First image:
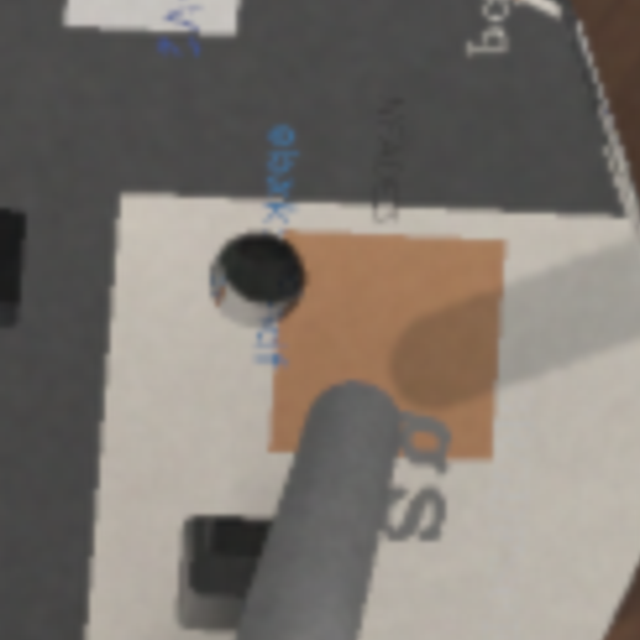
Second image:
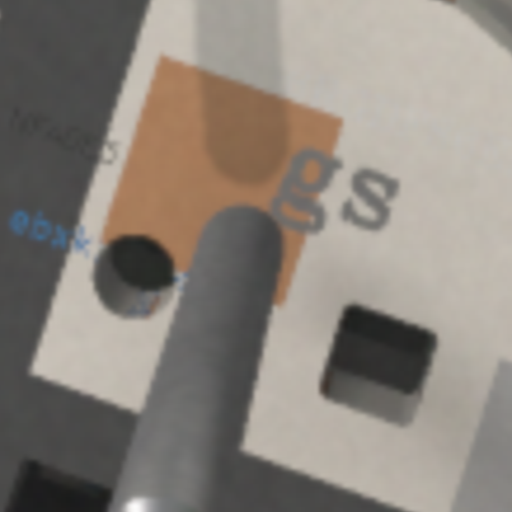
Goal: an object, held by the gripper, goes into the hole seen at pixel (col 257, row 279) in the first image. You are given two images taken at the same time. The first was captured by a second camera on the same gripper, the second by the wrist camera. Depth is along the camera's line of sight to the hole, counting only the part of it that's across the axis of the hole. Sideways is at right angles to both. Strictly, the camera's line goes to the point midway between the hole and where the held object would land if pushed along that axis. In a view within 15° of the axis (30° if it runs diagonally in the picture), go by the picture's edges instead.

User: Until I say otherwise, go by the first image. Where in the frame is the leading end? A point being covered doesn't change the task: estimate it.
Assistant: (355, 423)
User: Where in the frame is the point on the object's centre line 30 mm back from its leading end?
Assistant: (302, 620)
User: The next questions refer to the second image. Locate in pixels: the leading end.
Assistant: (242, 242)
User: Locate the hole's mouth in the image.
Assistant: (134, 277)
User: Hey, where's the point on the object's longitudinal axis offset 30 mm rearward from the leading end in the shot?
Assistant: (194, 420)
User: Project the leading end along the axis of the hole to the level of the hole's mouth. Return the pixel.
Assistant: (255, 214)
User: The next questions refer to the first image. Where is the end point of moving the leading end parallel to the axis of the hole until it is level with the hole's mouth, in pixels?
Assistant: (362, 393)
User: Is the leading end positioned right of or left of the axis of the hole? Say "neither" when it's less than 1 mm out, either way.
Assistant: right
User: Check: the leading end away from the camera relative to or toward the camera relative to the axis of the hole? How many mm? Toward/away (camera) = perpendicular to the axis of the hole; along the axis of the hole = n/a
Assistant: away, 7.5 mm
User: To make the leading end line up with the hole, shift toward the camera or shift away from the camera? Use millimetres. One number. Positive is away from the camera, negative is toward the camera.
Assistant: -7.5
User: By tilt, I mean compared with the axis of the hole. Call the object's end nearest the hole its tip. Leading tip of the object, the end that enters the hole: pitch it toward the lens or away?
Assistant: Away
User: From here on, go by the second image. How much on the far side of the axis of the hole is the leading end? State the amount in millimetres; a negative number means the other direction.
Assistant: -12.9
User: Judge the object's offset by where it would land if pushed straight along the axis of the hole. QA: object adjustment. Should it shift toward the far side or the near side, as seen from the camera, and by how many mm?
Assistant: Far side, 12.9 mm
